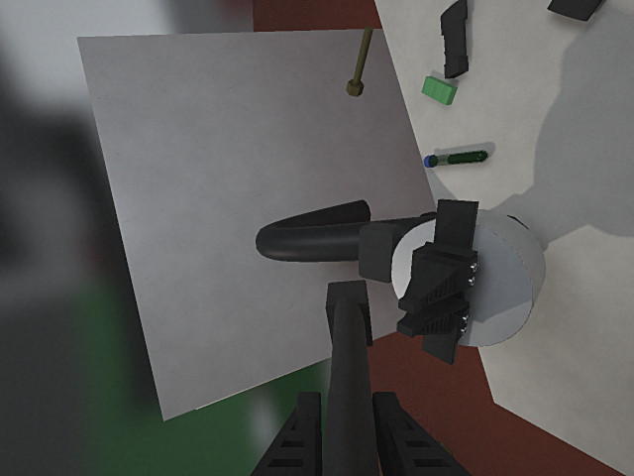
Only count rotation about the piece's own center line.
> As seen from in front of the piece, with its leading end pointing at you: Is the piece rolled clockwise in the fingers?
yes
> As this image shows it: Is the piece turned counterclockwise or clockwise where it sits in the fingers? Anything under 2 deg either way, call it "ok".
counterclockwise
